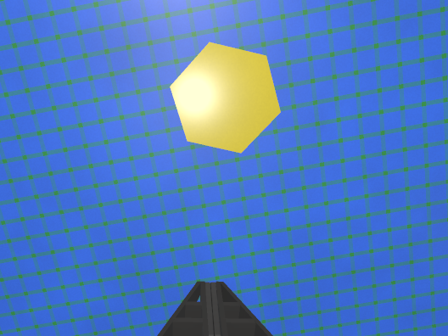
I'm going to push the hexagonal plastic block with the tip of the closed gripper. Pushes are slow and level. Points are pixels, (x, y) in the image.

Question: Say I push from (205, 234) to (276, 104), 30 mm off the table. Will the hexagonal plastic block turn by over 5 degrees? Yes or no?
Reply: Yes
